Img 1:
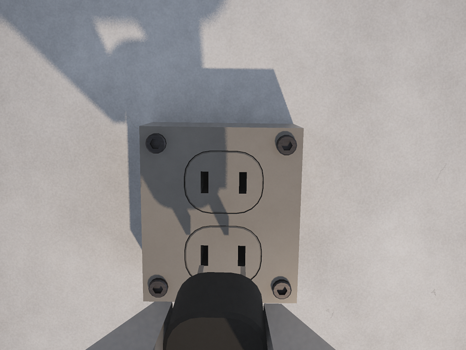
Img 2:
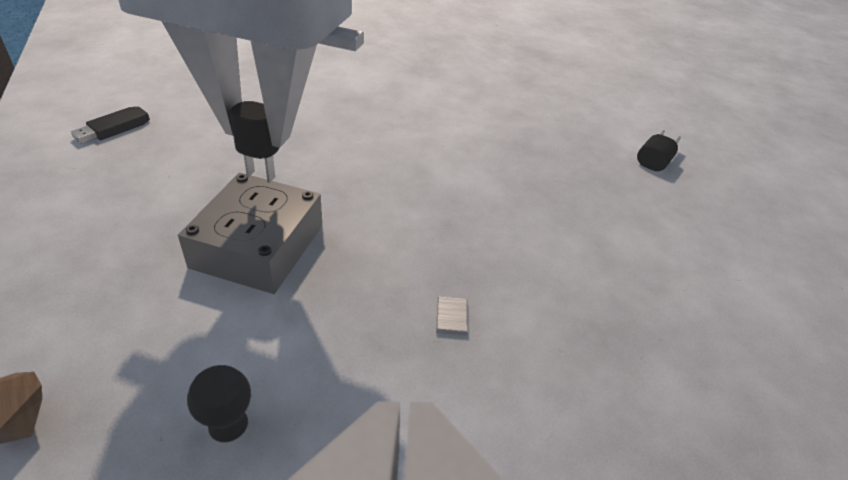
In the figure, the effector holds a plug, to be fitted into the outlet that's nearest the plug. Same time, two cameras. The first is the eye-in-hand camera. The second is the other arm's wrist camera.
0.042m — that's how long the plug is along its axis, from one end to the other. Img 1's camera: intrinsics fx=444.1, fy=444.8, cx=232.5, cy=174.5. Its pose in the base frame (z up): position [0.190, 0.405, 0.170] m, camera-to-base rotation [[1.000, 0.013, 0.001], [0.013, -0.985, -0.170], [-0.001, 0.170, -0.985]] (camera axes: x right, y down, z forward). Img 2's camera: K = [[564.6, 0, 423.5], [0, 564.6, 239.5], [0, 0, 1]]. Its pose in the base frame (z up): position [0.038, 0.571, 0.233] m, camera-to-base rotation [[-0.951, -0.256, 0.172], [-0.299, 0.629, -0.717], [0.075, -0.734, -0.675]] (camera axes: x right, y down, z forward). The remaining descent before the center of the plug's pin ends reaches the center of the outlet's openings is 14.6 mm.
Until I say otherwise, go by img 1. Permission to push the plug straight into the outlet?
Not yet. Move the plug 0.9 mm to the near side. Then guide it straight in.
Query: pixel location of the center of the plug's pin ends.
(222, 274)
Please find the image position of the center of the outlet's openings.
(223, 255)
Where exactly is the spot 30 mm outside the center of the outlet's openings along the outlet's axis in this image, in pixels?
(220, 293)
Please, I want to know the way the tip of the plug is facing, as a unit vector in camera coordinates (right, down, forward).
[0.01, -0.18, 0.98]
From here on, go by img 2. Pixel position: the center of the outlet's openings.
(263, 198)
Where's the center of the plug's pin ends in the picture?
(261, 177)
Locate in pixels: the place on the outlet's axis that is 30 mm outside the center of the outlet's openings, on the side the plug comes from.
(257, 155)
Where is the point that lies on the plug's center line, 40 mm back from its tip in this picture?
(253, 113)
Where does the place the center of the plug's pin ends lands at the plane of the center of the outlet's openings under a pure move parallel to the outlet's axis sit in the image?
(264, 197)
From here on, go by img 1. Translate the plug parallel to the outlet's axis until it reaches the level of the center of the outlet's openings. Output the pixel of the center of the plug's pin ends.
(223, 258)
